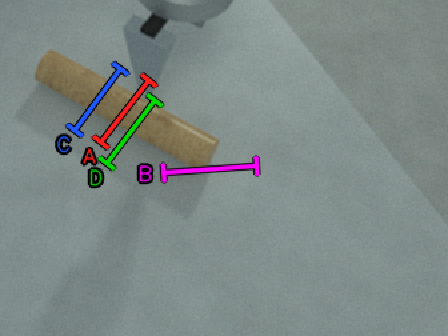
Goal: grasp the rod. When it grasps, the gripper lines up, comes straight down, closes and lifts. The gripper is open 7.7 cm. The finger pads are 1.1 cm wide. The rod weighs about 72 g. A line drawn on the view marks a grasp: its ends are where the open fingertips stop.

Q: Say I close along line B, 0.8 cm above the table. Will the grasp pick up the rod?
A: No.
